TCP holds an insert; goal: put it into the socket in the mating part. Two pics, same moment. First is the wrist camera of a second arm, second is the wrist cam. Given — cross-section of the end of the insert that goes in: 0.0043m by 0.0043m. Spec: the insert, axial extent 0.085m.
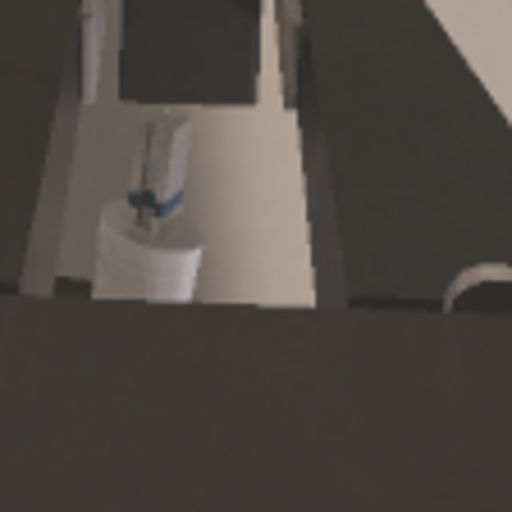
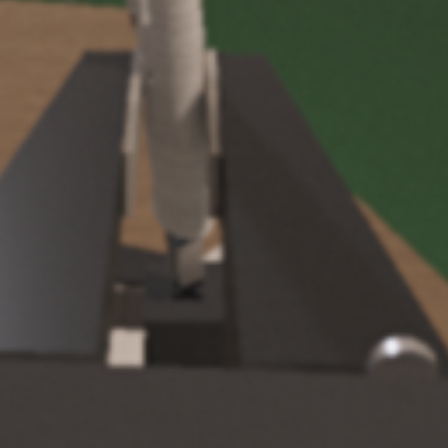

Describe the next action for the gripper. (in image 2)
Tilt the insert's back end 6° away from the camera, pivoting on its tip. Twist it 28° clockwise, as seen from its back end. Move the insert 2.3 mm away from the camera. Then slide it straight in.
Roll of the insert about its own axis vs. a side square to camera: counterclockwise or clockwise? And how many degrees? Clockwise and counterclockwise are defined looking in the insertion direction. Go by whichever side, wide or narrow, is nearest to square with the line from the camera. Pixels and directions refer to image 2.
Can't tell exactly from this view: somewhere between 11° clockwise and 34° counterclockwise. I'd look again from closer, or from another side.
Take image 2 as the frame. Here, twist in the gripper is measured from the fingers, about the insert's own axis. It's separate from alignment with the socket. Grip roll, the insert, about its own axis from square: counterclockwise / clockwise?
Counterclockwise
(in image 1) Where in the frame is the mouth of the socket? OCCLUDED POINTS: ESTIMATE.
(189, 74)
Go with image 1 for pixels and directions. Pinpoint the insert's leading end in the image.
(166, 118)
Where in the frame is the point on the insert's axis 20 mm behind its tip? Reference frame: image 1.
(143, 279)
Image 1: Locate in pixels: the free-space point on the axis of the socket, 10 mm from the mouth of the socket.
(187, 158)
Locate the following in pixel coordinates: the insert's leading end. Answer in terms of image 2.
(186, 274)
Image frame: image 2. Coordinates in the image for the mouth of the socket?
(187, 290)
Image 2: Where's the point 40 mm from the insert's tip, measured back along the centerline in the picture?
(171, 67)
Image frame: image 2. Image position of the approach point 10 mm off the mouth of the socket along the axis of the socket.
(184, 240)
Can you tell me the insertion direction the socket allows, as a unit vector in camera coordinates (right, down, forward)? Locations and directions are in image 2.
[0.08, 0.91, 0.41]
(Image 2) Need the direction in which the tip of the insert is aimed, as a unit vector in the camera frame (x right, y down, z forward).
[0.09, 0.86, 0.51]
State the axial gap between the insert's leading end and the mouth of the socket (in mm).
5.3 mm
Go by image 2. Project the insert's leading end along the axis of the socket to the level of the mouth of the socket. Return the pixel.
(187, 300)
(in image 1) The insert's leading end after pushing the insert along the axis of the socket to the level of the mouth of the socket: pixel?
(167, 73)
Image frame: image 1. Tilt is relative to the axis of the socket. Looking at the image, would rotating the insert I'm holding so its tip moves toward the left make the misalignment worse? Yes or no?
No
